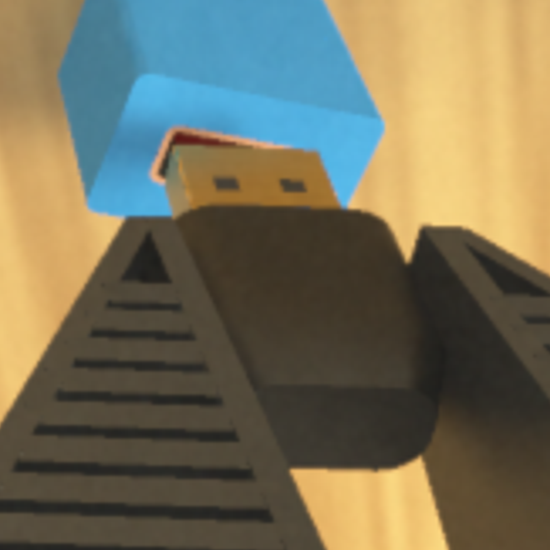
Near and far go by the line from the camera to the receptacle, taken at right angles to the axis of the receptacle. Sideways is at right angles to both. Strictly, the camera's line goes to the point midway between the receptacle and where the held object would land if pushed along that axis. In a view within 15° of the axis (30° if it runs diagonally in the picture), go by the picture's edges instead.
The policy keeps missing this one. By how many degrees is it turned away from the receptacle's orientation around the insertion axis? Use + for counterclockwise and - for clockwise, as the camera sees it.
11°
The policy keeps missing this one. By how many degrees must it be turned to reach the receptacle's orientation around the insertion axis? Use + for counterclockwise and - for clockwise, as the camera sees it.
-11°
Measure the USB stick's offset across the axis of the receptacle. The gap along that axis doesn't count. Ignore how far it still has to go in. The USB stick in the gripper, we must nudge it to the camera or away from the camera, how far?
Away from the camera, 3 mm.
